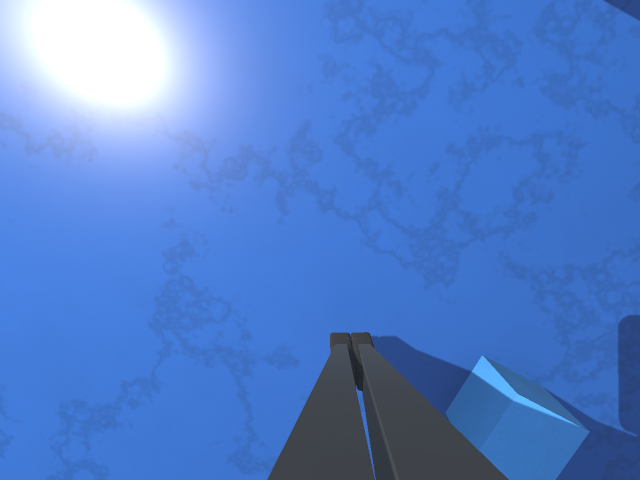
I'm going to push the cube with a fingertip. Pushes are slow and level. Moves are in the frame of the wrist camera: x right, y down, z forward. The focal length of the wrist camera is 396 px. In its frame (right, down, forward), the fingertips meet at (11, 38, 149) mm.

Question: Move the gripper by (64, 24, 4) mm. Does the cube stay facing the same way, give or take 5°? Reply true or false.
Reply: false
